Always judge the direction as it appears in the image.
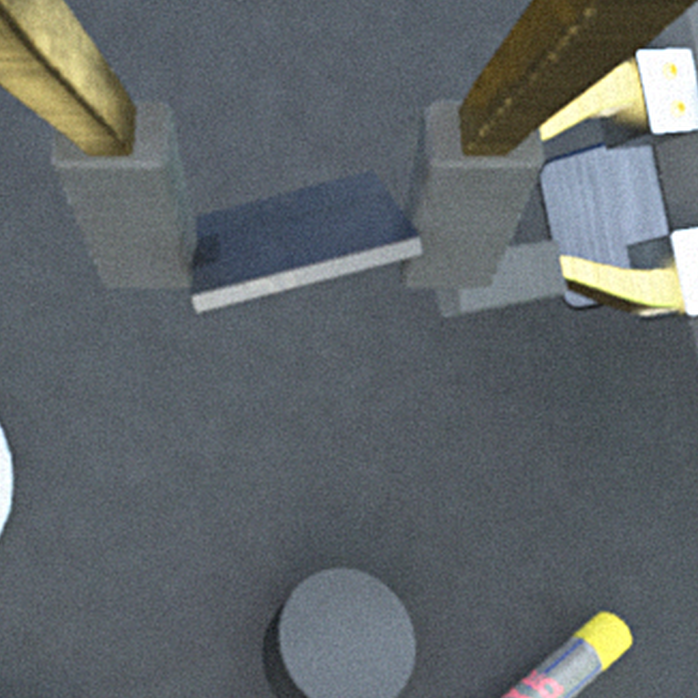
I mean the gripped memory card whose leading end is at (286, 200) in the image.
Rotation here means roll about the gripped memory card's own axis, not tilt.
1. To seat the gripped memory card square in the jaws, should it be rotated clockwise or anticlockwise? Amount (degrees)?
14° clockwise
